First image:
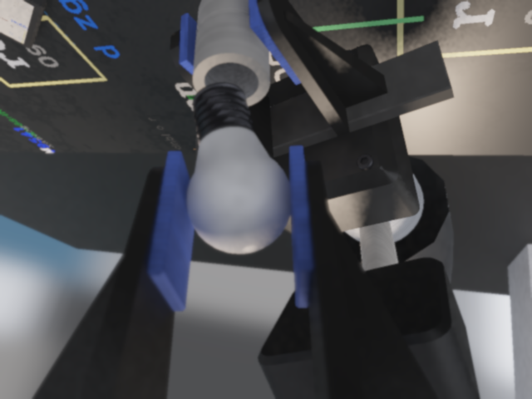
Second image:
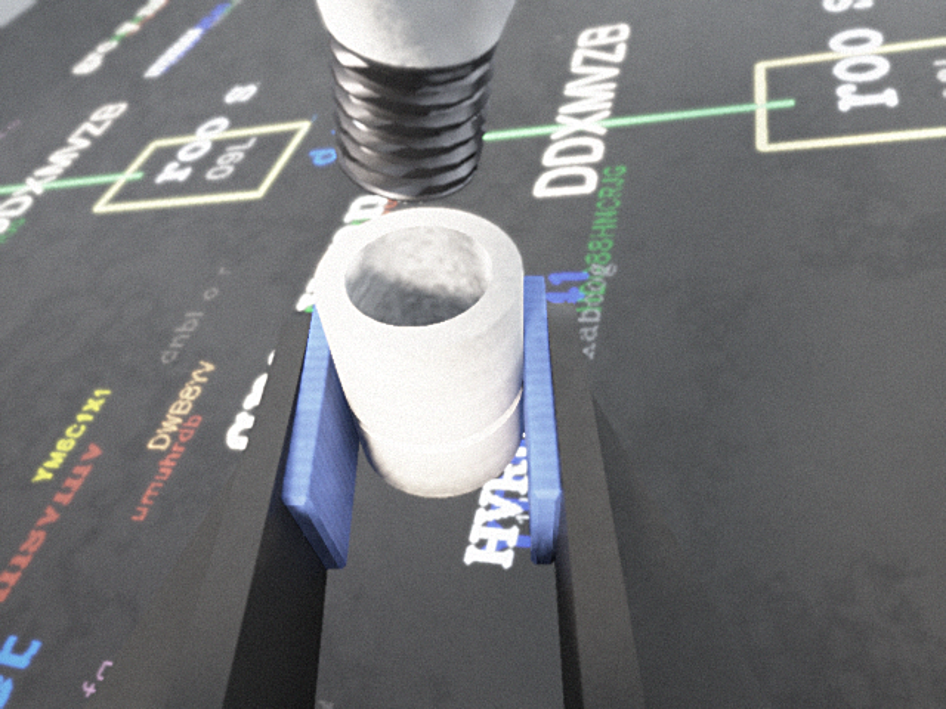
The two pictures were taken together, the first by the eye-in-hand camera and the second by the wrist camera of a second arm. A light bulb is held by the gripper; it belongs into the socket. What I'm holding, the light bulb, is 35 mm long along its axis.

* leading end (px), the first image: (219, 100)
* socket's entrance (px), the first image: (231, 83)
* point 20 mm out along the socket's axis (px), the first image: (229, 154)
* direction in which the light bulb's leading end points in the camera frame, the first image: [-0.21, -0.87, 0.44]
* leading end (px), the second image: (408, 156)
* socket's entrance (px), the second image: (418, 273)
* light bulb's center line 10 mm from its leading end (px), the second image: (413, 41)
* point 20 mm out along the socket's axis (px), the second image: (381, 45)
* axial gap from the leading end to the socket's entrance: 8.7 mm
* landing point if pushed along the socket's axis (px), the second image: (421, 238)
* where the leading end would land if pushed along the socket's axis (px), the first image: (220, 70)
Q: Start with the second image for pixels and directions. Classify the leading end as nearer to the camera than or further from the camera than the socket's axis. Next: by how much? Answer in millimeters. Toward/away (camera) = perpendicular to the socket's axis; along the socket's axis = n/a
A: further, 4.5 mm
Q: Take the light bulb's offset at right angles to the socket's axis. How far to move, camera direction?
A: 4.5 mm toward the camera.
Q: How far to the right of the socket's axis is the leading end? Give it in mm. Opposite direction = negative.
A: 0.7
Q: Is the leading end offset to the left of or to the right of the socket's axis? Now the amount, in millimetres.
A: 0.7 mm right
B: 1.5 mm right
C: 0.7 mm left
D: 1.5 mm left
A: A
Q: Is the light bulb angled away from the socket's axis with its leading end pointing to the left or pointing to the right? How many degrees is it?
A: left, 8°
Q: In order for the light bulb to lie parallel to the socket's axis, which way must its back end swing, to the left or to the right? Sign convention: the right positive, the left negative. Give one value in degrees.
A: -8
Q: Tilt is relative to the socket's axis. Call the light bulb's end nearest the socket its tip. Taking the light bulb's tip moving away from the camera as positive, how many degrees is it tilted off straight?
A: 7°
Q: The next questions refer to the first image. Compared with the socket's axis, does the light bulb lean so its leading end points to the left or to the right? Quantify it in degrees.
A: left, 11°
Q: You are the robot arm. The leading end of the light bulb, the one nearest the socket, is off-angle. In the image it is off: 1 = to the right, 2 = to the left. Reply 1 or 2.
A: 2
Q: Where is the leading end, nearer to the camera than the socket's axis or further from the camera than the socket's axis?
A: nearer
